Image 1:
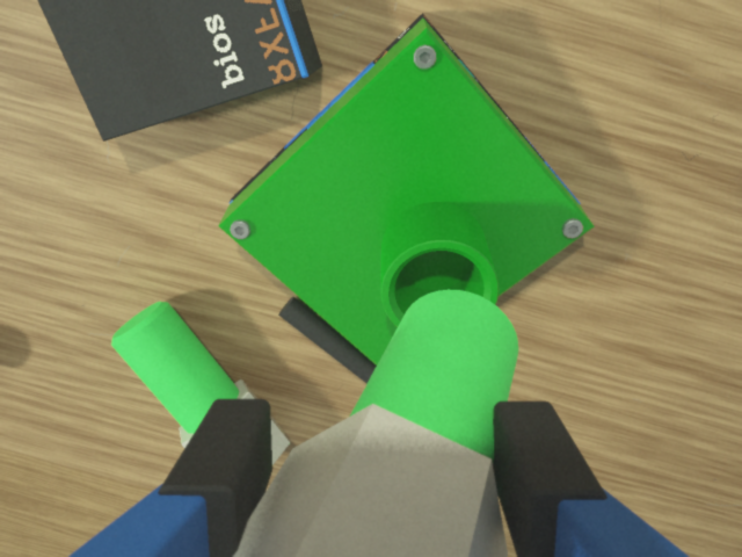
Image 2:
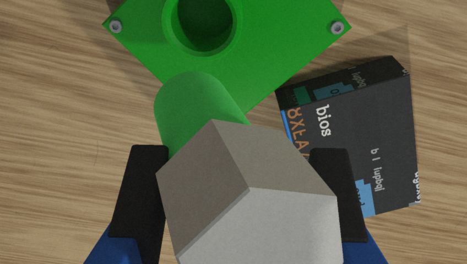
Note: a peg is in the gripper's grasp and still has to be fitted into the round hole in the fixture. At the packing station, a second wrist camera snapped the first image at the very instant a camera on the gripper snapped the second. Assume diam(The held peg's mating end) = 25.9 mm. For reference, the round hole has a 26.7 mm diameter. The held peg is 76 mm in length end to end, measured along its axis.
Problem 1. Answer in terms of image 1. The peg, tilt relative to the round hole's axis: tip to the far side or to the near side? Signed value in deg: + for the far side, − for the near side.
4.2
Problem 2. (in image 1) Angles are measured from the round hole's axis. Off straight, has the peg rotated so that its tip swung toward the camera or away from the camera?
Away from the camera
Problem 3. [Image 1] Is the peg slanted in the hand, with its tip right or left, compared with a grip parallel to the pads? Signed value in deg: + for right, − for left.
17.4
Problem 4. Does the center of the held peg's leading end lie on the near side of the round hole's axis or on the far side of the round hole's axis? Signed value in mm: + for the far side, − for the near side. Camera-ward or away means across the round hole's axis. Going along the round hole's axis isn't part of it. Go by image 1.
-16.9
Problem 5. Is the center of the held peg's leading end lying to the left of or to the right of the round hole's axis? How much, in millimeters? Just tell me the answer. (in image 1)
3.2 mm right
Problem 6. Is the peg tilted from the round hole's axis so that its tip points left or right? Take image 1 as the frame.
right
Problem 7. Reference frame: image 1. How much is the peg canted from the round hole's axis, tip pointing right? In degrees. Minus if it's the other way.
16.9
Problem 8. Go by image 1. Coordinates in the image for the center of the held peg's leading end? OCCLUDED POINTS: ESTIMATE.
[459, 337]
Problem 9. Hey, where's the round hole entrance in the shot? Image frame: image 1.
[439, 293]
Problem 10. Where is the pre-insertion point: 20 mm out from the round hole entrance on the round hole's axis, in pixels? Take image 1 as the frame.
[445, 331]
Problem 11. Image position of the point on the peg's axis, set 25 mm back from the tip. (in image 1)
[432, 408]
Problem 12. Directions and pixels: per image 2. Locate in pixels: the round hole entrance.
[201, 22]
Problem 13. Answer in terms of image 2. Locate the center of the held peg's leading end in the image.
[190, 104]
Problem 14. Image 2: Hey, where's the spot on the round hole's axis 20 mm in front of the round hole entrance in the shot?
[196, 34]
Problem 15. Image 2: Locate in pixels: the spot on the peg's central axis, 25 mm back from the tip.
[207, 138]
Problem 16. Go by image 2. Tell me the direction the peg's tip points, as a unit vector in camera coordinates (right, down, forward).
[-0.28, -0.45, 0.85]
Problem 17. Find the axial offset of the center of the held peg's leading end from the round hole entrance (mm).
47.8
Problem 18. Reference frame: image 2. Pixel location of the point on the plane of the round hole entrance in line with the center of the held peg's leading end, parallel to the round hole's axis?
[202, 61]
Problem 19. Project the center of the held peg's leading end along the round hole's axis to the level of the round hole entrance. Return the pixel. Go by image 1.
[442, 241]
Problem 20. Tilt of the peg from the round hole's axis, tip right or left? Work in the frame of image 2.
left
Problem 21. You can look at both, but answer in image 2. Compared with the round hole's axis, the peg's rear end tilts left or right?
right
